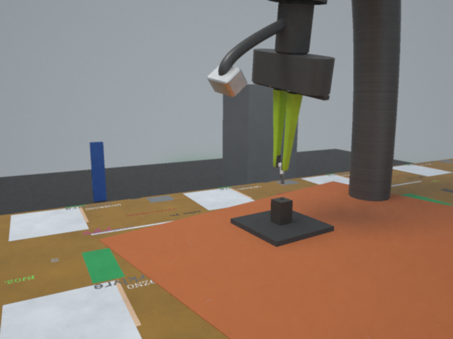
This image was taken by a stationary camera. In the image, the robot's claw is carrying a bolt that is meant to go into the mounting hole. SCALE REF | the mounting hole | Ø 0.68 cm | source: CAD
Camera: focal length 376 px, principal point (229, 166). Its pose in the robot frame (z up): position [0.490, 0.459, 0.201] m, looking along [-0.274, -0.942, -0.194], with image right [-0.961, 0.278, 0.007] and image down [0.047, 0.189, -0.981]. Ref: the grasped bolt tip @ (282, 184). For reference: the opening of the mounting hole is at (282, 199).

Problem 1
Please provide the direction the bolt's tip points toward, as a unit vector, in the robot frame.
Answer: [0.04, 0.32, -0.95]
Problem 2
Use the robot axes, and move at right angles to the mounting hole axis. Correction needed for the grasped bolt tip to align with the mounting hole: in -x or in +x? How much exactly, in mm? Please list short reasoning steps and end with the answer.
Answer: Move right ≈ 0.0 mm, along [-0.91, 0.41, 0.00]
Move away from the camera ≈ 0.6 mm, along [-0.41, -0.91, 0.00]
x: 0.0 × -0.91 + 0.6 × -0.41 = -0.2 mm
=> 0.2 mm -x
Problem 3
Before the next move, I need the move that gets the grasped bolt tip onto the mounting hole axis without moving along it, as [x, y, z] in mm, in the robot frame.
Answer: [-0.2, -0.5, 0.0]
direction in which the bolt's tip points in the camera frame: [0.04, 0.99, -0.13]
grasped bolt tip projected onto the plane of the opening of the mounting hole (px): (282, 199)
